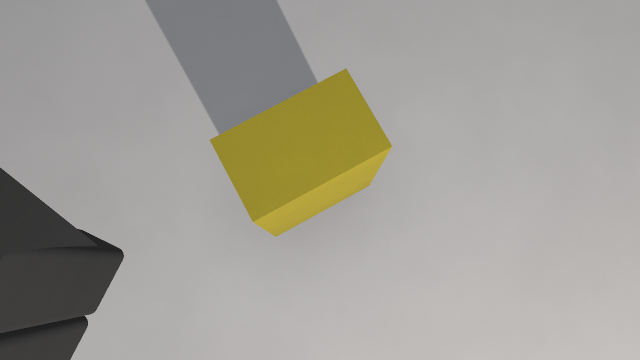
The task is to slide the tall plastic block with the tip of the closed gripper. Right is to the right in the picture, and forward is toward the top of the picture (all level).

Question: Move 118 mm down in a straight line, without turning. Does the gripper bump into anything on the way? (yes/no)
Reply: no
